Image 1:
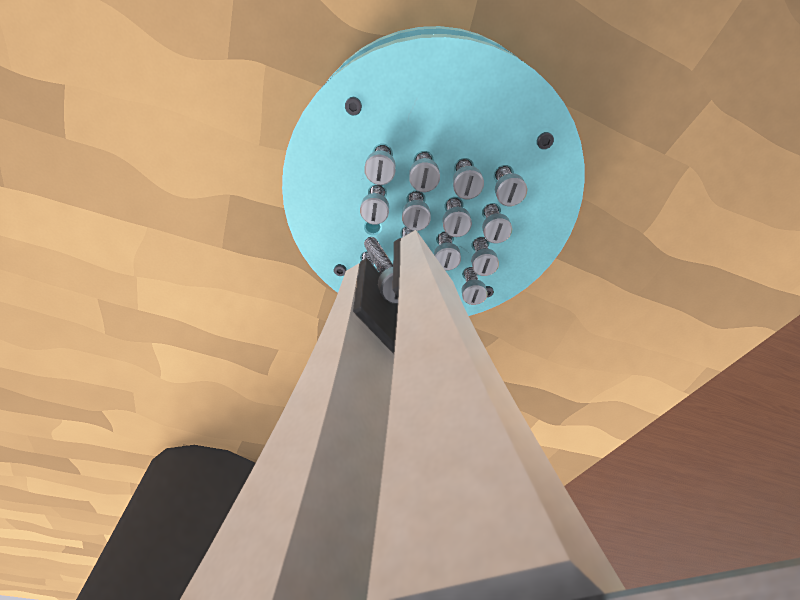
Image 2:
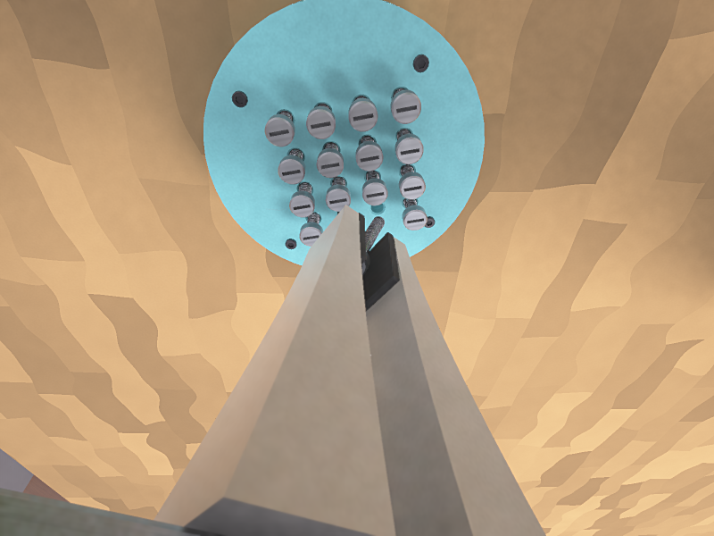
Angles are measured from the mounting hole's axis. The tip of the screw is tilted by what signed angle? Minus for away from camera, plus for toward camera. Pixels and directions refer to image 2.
-14.0°

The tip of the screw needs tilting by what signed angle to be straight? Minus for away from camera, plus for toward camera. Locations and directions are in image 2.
+14.0°

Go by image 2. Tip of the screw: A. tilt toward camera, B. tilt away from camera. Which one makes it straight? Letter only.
A

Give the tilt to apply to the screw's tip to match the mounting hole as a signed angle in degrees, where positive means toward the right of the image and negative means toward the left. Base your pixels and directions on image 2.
-14.6°

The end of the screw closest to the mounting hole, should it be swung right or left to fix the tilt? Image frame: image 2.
It should be swung left.

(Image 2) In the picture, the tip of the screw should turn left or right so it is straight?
left
